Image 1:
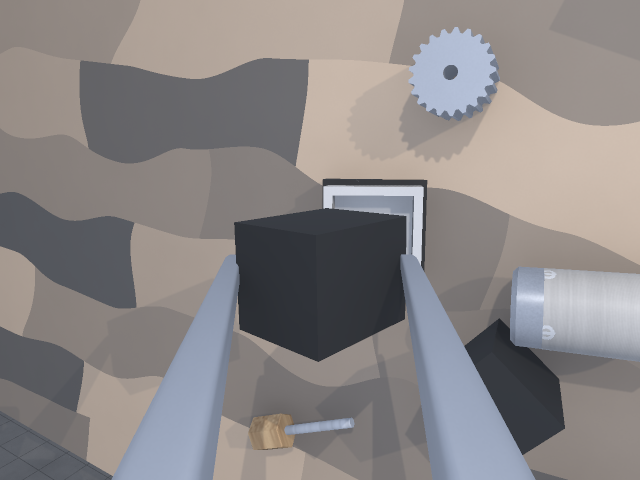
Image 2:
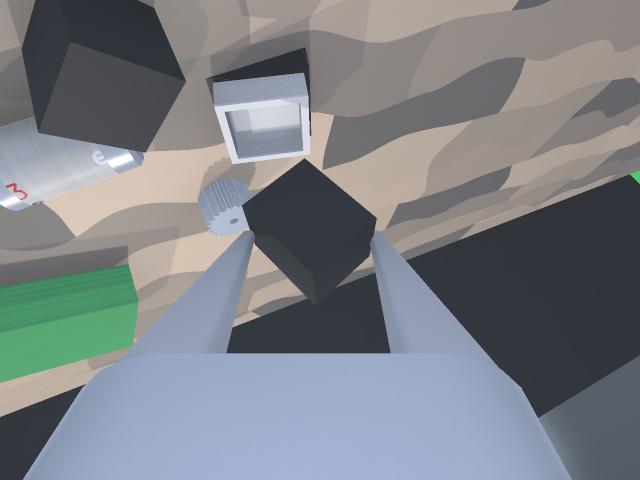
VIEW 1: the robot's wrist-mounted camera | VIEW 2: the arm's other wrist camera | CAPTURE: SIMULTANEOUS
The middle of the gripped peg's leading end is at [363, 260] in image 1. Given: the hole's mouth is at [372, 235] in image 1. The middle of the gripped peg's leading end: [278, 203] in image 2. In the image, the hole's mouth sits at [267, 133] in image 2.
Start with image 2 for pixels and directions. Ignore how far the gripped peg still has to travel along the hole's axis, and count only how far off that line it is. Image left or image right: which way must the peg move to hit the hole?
Image left
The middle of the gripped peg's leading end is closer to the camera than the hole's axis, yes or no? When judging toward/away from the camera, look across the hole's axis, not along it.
yes
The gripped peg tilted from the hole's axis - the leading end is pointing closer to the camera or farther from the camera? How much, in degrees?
farther, 4°
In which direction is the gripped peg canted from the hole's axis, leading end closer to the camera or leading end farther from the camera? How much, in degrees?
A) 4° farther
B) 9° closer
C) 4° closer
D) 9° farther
A
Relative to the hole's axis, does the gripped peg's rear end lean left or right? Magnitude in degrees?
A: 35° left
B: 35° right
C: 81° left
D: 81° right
B
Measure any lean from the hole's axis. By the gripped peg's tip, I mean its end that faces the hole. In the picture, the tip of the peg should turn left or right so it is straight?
right
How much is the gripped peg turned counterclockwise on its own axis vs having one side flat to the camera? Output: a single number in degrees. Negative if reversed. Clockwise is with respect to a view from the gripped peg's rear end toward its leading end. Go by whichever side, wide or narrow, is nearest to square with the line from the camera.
-19
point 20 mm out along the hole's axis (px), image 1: [370, 243]
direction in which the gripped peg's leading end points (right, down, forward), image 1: [0.69, -0.14, 0.71]
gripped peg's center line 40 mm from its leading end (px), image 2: [340, 260]
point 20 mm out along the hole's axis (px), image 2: [271, 164]
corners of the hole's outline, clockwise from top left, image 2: [224, 111], [300, 102], [303, 150], [238, 159]
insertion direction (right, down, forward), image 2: [-0.15, -0.89, 0.44]
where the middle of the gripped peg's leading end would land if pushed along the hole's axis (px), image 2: [269, 129]
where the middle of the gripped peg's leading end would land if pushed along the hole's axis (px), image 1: [369, 240]
